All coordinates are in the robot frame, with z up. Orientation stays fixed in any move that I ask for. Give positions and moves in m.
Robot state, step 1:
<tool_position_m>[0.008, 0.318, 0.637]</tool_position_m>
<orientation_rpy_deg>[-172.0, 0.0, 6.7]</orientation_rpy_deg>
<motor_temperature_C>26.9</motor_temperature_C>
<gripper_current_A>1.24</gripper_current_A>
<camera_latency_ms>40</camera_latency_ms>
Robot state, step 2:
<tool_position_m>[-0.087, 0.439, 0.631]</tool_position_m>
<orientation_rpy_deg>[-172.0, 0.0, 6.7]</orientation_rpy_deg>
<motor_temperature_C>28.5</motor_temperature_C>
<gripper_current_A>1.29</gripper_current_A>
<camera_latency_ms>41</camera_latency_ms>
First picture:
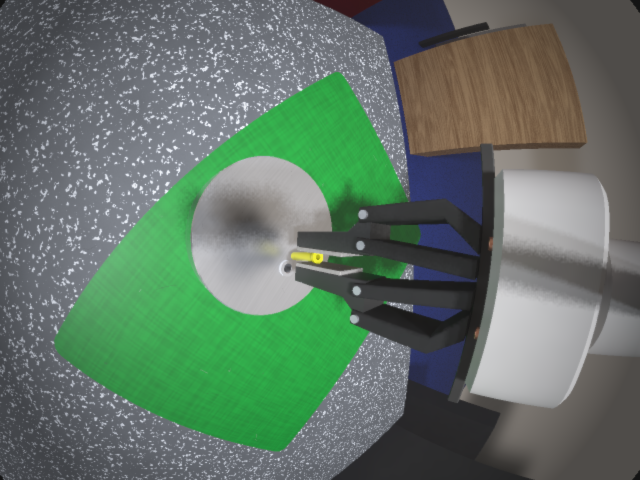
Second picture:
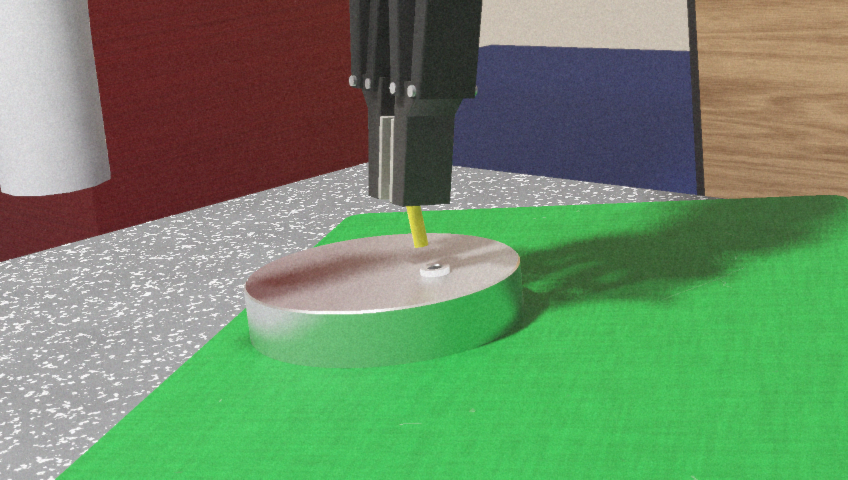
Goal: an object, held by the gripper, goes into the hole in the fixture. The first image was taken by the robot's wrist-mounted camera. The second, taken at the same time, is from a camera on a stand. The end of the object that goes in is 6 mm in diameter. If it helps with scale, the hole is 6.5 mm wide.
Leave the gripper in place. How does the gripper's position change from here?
[0.000, 0.000, 0.000]
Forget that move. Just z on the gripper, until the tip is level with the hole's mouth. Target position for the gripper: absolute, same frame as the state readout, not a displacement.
[-0.087, 0.439, 0.624]
